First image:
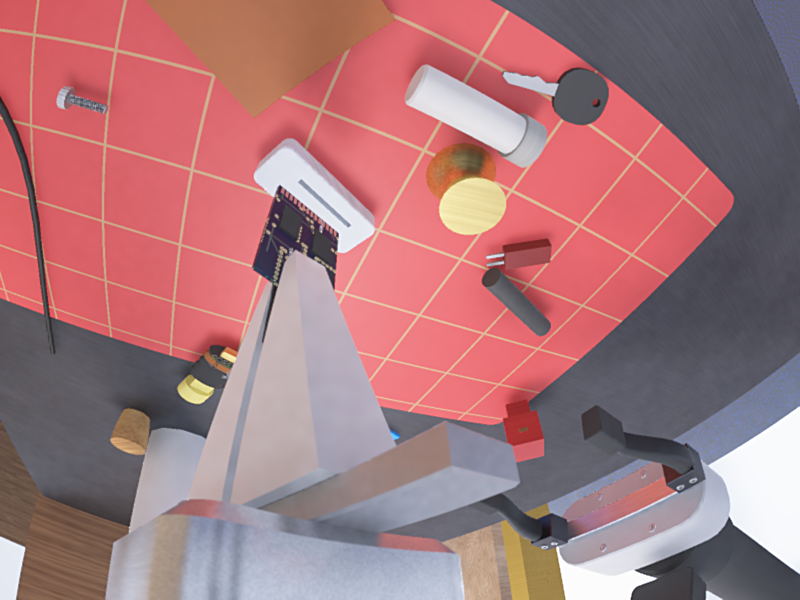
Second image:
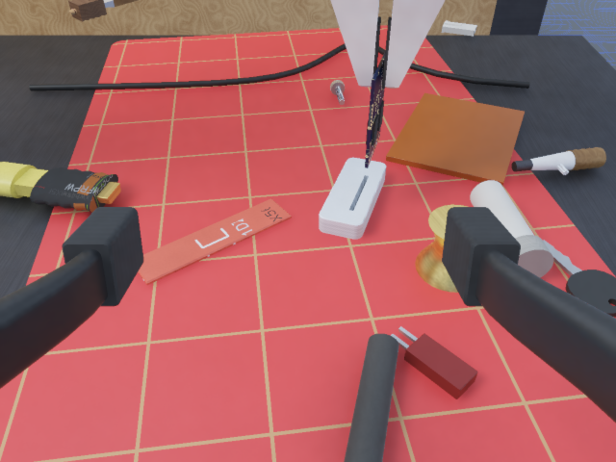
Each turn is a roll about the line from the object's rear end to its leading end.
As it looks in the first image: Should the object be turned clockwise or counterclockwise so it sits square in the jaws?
Counterclockwise
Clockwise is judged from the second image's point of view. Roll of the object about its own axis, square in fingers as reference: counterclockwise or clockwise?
Clockwise
